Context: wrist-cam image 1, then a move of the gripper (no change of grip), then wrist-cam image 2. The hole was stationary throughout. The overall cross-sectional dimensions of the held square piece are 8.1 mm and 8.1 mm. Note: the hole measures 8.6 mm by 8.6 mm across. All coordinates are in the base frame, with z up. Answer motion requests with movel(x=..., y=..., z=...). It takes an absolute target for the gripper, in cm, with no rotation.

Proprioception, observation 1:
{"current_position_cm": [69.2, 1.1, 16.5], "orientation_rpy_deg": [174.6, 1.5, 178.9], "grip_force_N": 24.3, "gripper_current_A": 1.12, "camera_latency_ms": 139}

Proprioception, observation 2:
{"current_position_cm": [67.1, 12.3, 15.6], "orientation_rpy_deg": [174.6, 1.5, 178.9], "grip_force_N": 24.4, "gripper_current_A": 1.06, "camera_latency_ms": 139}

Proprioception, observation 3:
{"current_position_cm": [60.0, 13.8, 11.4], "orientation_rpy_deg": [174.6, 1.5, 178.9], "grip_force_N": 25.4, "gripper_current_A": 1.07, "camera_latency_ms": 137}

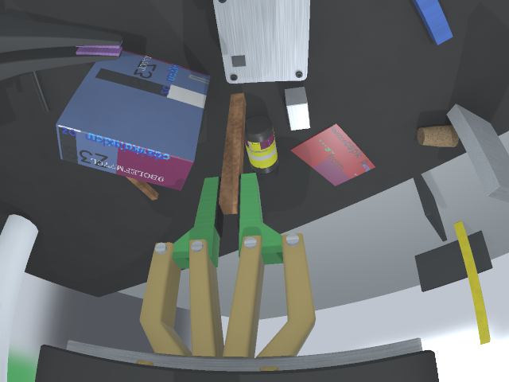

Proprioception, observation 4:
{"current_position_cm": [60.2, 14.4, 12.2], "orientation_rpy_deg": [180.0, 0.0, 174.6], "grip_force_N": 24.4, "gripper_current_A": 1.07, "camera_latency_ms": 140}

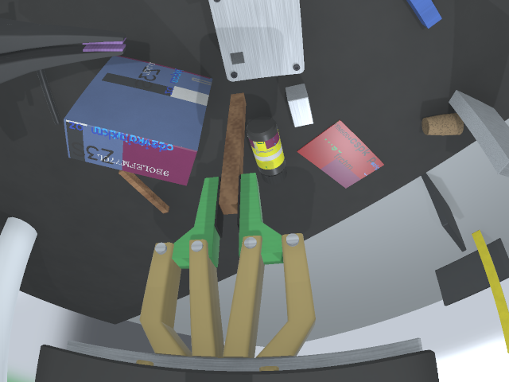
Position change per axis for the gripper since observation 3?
[0.2, 0.6, 0.8]
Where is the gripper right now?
[60.2, 14.4, 12.2]
